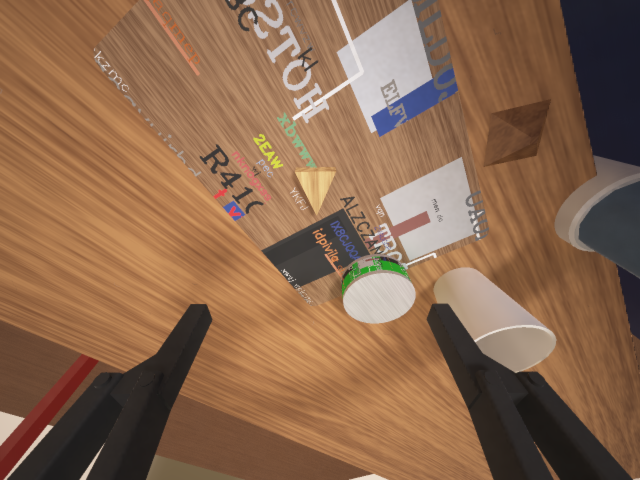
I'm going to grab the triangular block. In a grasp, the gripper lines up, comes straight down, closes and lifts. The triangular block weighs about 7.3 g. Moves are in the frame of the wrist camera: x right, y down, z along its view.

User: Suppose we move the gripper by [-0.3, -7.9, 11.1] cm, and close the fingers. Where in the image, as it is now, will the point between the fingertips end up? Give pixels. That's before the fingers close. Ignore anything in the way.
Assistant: [316, 192]

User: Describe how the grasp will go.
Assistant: A finger catches its edge, and pushes it aside.

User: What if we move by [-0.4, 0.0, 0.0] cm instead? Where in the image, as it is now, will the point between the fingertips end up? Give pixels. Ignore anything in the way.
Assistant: [312, 311]

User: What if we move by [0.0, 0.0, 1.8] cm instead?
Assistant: [319, 302]

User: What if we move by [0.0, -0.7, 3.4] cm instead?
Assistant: [319, 284]

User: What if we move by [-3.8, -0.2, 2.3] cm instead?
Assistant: [254, 296]
